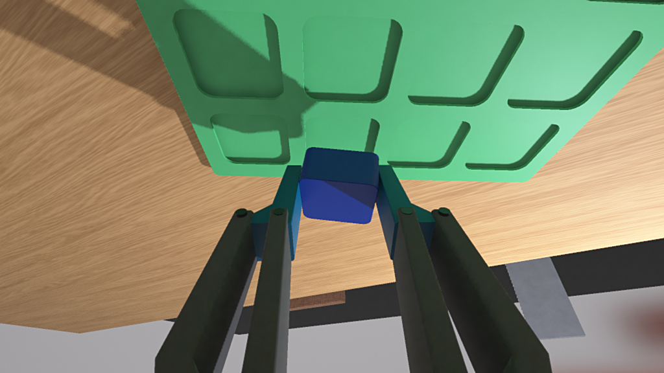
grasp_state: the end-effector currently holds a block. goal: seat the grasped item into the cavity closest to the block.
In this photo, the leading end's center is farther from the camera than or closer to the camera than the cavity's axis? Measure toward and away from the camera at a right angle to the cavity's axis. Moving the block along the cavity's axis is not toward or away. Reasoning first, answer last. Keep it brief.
Leading end at [341, 172], cavity at [340, 144]
Gap along the axis ≈ 25.8 mm
Pushed straight in, it lands at [340, 139]
Its miss has a component of 4.3 px closer to the camera
Scale that way ≈ 1.11 px/mm
Offset = 4.3 / 1.11 = 3.9 mm
Answer: closer
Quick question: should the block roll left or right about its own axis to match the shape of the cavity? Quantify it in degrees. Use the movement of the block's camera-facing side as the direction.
3° right
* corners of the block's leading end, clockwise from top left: [305, 145], [380, 152], [371, 195], [309, 189]
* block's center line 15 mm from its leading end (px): [338, 194]
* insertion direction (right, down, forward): [-0.01, -0.82, 0.58]
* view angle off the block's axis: 51°
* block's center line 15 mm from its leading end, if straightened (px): [342, 194]
